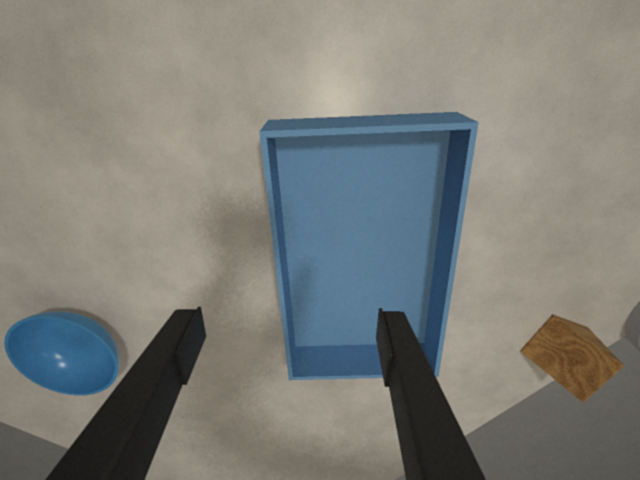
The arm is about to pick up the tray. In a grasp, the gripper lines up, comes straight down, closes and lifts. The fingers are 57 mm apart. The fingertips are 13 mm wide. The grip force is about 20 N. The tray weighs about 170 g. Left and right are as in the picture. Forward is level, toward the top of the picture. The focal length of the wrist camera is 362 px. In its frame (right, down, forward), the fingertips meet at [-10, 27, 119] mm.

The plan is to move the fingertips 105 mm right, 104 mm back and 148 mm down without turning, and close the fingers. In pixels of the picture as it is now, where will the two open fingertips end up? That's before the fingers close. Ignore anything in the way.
[403, 300] and [472, 301]

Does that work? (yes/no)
yes

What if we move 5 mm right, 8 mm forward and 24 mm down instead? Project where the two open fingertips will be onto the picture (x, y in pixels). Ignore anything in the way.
[233, 262] and [383, 263]

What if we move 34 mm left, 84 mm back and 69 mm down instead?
[202, 352] and [295, 353]

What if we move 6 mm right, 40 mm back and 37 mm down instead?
[252, 335] and [373, 336]

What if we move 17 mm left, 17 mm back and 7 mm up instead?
[156, 375] and [326, 377]
